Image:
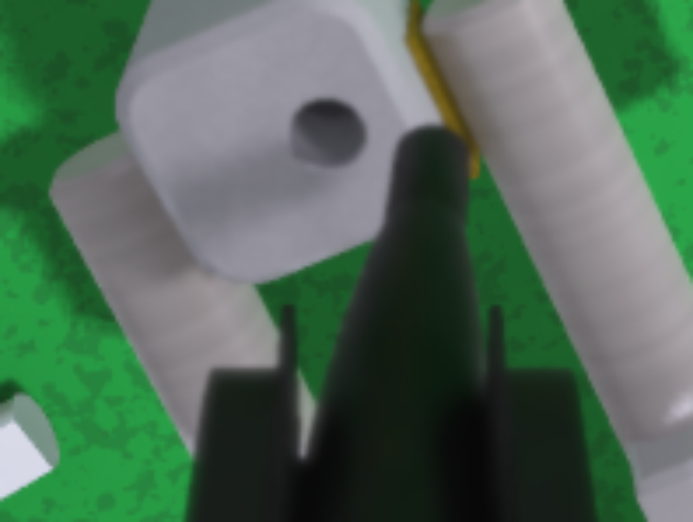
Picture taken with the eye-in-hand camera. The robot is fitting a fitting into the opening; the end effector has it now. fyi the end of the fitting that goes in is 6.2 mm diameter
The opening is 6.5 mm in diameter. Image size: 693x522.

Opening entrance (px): (326, 135)
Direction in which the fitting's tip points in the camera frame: [0.07, -0.33, 0.94]
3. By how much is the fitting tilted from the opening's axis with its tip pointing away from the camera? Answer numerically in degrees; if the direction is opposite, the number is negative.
-1
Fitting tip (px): (432, 157)
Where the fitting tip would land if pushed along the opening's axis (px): (430, 119)
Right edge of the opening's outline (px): (364, 135)
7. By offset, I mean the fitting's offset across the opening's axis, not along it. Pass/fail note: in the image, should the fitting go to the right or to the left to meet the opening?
To the left
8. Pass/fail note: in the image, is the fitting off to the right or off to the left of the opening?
Off to the right
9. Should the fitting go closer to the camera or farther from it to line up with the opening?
Farther
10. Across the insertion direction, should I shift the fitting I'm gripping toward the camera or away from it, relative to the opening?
I should shift it away from the camera.
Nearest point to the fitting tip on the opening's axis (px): (323, 173)
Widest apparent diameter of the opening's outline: 76 px
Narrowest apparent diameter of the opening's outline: 68 px
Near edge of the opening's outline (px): (326, 100)
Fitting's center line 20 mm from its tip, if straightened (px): (438, 296)
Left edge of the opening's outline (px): (288, 134)
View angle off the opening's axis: 27 deg
